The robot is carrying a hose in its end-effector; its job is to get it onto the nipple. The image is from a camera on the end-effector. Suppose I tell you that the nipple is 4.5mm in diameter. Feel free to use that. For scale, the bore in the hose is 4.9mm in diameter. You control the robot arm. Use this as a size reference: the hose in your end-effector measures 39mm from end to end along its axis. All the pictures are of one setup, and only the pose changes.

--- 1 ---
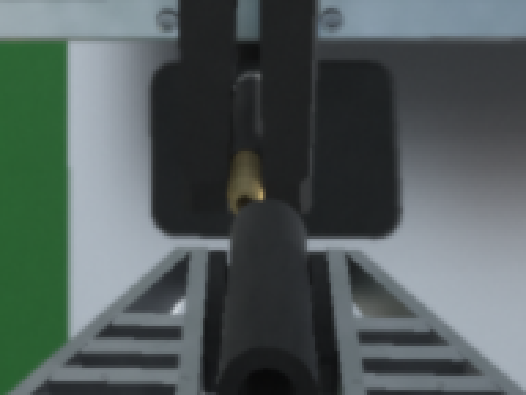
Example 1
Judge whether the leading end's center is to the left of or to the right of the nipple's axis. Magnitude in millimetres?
Right, 2.8 mm
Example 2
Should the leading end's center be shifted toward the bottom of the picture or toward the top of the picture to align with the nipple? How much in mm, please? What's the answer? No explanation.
Up, 0.1 mm
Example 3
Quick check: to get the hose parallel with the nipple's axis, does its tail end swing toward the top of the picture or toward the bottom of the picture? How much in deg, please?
Up, 6 degrees

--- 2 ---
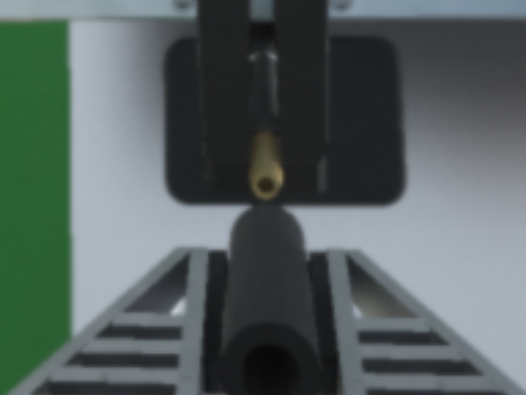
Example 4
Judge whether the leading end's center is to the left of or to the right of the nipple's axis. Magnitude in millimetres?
0.0 mm
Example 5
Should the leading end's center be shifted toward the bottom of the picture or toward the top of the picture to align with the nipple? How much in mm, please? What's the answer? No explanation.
0.0 mm
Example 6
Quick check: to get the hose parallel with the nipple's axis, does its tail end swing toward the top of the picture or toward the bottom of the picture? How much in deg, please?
0 degrees

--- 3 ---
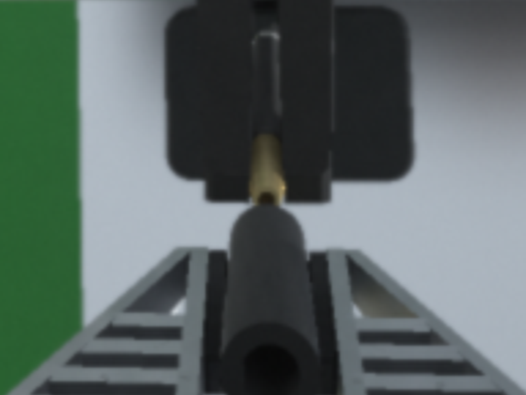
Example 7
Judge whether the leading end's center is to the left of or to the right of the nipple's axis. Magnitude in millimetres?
0.0 mm
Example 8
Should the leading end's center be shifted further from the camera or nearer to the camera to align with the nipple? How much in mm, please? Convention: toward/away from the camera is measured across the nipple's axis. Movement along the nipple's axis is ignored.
0.0 mm
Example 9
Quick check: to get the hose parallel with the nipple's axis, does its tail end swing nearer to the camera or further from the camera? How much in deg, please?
Further, 3 degrees

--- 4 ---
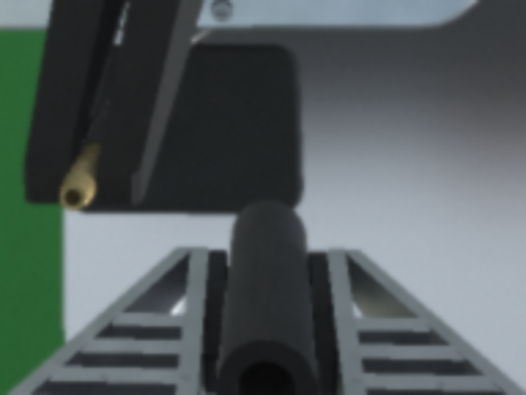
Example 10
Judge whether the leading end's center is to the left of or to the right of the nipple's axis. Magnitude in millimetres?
Right, 25.8 mm
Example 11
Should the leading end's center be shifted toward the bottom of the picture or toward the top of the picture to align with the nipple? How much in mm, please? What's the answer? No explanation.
Down, 2.3 mm
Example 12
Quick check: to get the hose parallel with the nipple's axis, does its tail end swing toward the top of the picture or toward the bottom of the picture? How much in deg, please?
Up, 3 degrees

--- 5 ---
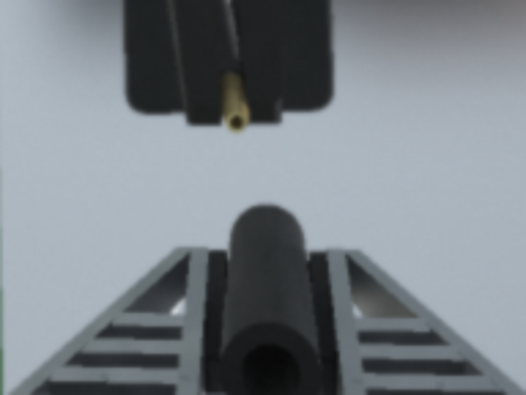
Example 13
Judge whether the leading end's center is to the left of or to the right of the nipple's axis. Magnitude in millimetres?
Right, 1.2 mm
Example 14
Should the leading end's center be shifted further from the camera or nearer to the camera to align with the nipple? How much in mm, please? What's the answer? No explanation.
Further, 6.1 mm
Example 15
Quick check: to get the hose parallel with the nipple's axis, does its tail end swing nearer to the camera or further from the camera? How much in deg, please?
Further, 6 degrees

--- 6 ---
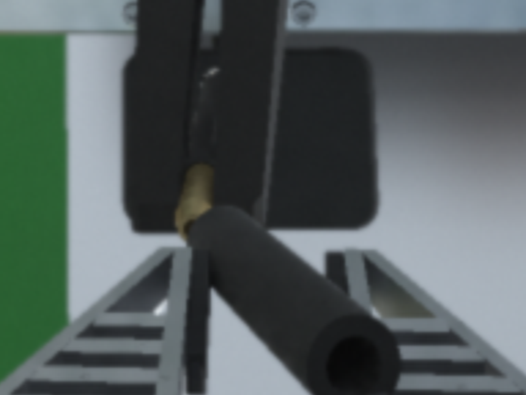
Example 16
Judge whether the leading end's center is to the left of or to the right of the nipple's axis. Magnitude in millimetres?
Right, 3.5 mm
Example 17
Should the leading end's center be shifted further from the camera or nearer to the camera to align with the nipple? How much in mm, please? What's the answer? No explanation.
Further, 0.8 mm
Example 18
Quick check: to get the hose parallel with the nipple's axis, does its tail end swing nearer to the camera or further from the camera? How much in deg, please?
Further, 4 degrees

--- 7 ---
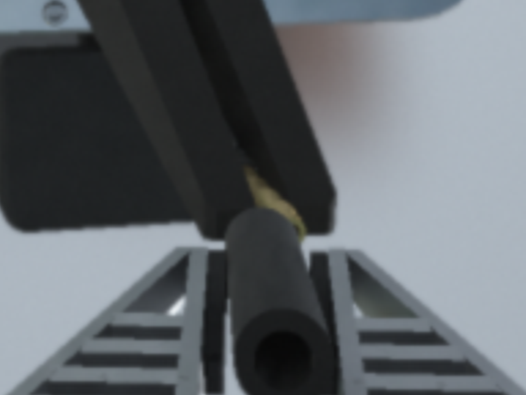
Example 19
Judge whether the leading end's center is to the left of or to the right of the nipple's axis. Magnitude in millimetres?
Left, 4.3 mm
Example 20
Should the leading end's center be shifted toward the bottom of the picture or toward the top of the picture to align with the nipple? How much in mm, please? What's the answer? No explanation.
Up, 0.2 mm
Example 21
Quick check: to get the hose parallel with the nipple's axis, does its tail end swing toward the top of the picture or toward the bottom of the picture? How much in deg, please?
Down, 3 degrees

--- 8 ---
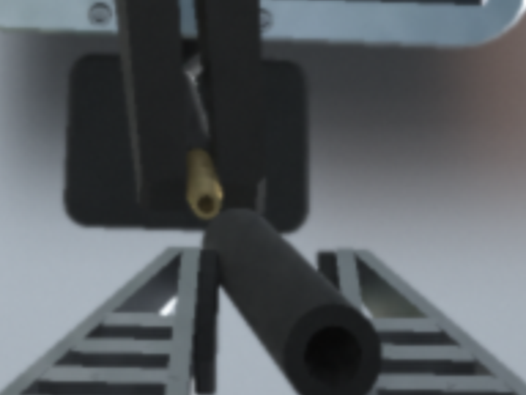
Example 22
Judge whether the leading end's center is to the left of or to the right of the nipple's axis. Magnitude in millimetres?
Right, 2.5 mm
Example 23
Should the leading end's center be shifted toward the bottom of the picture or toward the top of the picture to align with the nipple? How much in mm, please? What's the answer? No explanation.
Up, 0.5 mm
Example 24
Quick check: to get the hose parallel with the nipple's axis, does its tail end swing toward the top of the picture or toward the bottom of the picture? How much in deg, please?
Down, 2 degrees
